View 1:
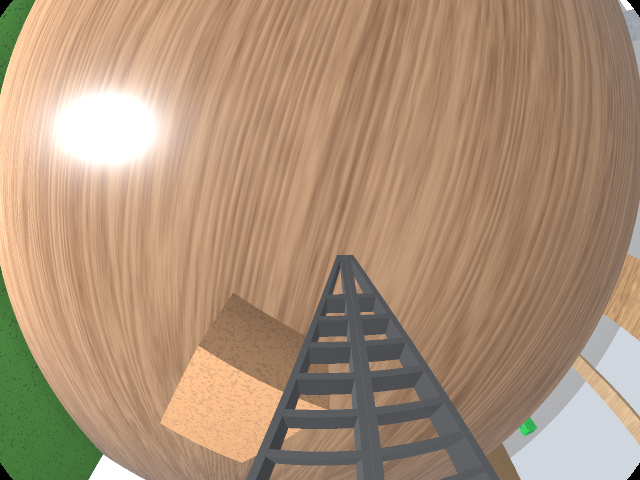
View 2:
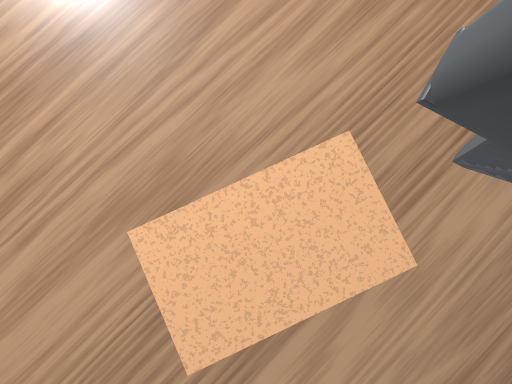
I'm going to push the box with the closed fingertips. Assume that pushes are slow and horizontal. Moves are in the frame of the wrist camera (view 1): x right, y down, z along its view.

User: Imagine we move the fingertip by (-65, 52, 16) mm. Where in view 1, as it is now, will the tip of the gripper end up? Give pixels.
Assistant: (229, 343)

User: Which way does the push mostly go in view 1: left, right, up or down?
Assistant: left

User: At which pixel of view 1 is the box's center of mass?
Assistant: (234, 395)

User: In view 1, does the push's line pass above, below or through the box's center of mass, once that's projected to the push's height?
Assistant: Above it

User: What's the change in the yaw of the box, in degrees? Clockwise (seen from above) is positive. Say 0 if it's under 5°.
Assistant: -18
